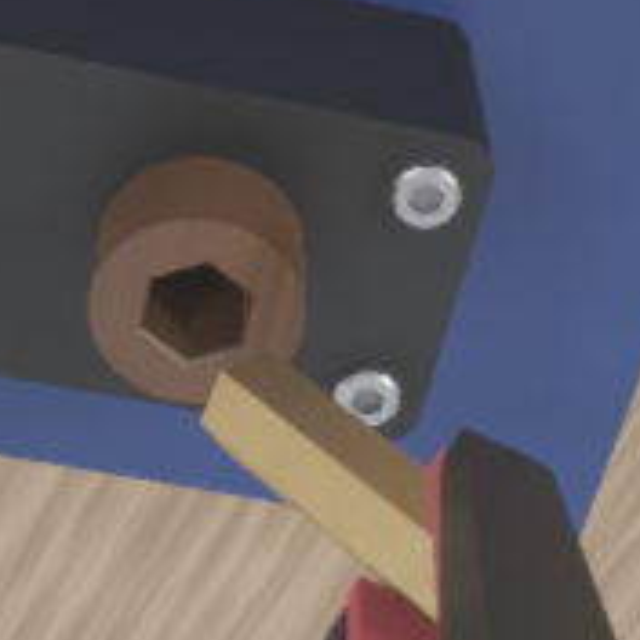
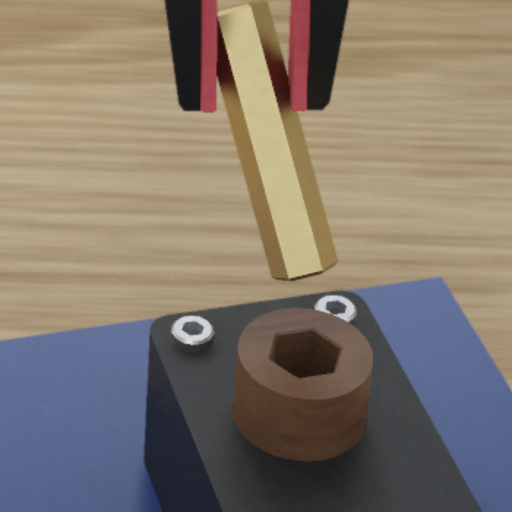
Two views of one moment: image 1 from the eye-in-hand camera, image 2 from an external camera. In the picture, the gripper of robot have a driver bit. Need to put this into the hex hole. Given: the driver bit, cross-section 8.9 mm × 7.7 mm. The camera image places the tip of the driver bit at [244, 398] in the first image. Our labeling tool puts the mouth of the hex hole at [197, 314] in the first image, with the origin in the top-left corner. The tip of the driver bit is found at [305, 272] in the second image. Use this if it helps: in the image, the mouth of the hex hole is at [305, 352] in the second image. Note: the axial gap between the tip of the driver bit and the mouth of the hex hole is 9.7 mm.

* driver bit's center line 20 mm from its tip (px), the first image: [399, 522]
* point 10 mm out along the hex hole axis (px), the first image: [191, 382]
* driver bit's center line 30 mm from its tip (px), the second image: [245, 51]
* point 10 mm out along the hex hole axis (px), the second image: [311, 293]
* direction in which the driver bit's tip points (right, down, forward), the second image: [0.26, 0.96, -0.01]
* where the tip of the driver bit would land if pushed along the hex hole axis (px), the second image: [300, 329]
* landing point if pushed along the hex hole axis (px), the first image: [247, 332]
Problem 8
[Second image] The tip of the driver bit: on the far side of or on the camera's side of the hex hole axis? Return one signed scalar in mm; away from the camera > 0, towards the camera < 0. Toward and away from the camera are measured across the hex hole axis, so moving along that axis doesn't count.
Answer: 4.3
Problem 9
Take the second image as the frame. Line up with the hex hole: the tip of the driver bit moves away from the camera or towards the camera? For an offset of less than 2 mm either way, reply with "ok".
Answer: towards
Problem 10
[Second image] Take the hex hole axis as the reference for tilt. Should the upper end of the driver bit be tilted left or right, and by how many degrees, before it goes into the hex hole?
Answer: Right, 21 degrees
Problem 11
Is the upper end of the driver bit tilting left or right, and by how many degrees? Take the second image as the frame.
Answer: Left, 21 degrees
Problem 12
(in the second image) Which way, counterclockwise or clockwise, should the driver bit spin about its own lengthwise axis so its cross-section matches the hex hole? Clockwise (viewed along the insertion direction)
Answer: counterclockwise
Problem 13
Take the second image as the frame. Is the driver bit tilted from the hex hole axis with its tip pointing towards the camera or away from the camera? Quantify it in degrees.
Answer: towards, 28°
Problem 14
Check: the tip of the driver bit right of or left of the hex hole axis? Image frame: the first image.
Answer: right
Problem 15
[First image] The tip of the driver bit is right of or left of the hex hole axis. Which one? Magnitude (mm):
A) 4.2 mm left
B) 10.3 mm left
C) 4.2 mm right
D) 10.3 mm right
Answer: C
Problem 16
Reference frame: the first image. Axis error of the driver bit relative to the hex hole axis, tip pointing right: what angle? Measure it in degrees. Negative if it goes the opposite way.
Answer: -34
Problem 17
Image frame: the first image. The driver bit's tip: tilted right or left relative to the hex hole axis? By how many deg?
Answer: left, 34°
